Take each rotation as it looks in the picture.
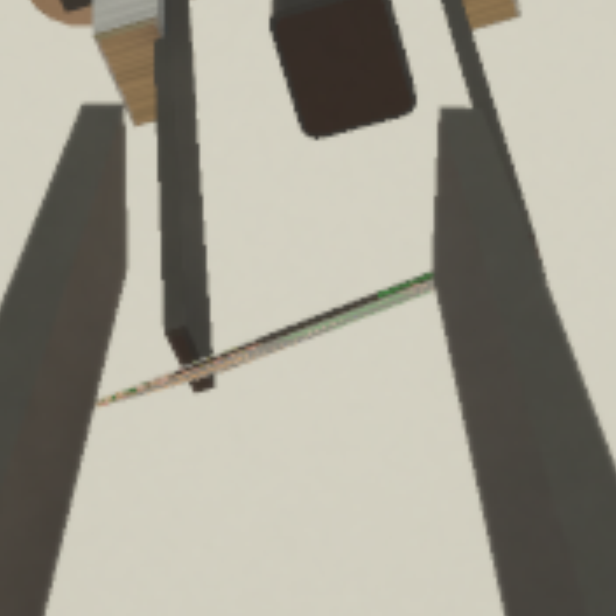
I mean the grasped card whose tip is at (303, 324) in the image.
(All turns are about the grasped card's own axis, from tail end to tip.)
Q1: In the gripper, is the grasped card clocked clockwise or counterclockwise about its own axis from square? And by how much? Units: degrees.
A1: counterclockwise, 5.9°
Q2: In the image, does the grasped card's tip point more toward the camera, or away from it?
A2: toward
